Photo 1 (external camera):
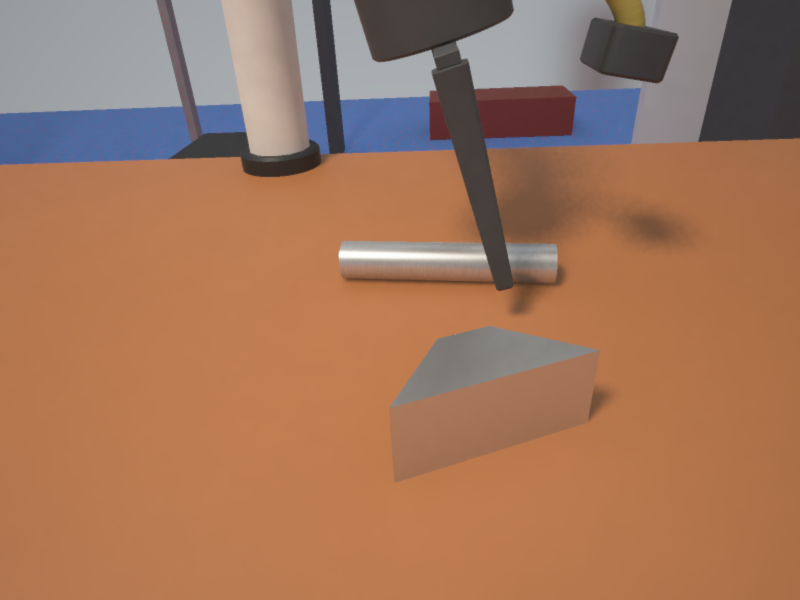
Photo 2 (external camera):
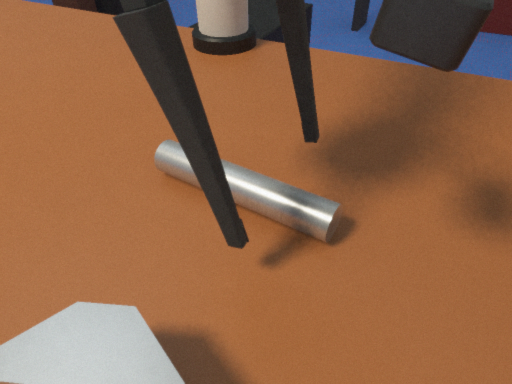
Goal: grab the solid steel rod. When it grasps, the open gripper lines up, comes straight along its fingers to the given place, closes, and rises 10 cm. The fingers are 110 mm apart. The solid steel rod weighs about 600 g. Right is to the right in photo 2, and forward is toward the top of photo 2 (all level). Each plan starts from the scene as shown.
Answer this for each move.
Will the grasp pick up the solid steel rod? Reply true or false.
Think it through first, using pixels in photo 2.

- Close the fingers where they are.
Open fingertips: (242, 240) and (310, 142)
Their height above the table: 26 mm
Way in: clear.
The fingers overlap it by 2 mm from their tips.
They meet a corner or a slope.
That's too steep for friction to hold.
Answer: false

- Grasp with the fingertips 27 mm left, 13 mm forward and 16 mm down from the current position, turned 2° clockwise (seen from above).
Open fingertips: (196, 240) and (276, 151)
Their height above the table: 10 mm
Way in: clear.
The fingers overlap it by 18 mm from their tips.
Width at the pads: 26 mm
Once gripped, the pads press on it head-on.
Weight: about 600 g
Center of mass: (240, 185)
The pads can hold that.
Answer: true

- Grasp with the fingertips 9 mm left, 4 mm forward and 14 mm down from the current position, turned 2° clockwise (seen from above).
Open fingertips: (224, 249) and (299, 155)
Their height above the table: 12 mm
Way in: clear.
The fingers overlap it by 16 mm from their tips.
Width at the pads: 26 mm
Once gripped, the pads press on it head-on.
Weight: about 600 g
Center of mass: (240, 185)
The pads can hold that.
Answer: true
